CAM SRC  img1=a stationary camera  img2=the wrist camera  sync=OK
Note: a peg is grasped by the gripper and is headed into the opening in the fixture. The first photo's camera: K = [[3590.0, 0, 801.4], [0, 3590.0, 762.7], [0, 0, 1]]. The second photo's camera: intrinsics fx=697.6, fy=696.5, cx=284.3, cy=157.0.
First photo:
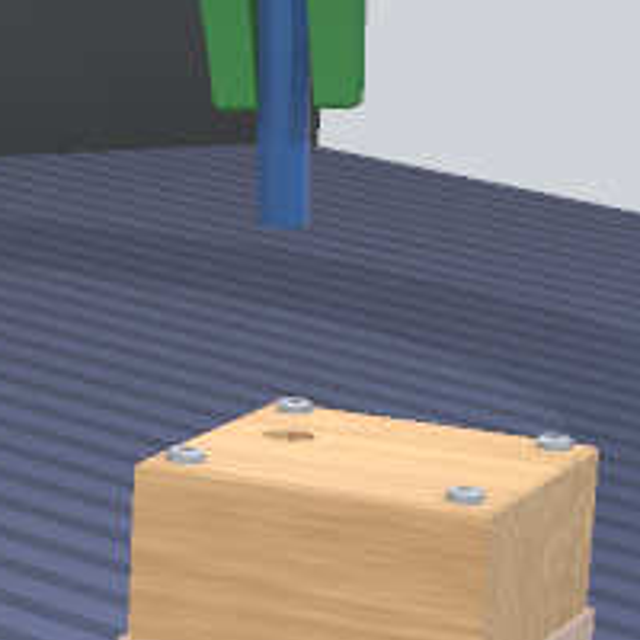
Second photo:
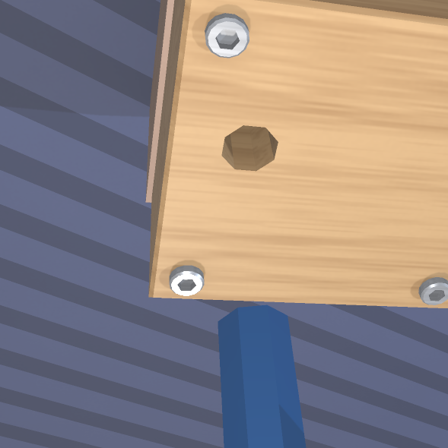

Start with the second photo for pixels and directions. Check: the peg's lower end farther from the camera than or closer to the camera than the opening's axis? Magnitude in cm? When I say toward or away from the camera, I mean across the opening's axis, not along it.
Closer, 0.05 cm
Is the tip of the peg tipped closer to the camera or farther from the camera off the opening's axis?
Closer
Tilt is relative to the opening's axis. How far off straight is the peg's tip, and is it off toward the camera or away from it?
5°, toward the camera
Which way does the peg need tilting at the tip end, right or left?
Left
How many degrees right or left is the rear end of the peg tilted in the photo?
2° left.
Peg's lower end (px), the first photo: (282, 222)
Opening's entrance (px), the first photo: (288, 435)
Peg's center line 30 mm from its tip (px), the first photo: (285, 19)
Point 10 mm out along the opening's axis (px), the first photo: (292, 369)
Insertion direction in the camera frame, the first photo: [-0.09, 0.95, 0.28]
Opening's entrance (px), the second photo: (249, 148)
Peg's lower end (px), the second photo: (253, 327)
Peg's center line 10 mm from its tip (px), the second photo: (261, 418)
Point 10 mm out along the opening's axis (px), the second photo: (257, 193)
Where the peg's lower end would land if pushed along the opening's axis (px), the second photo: (231, 148)
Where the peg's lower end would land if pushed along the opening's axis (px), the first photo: (272, 433)
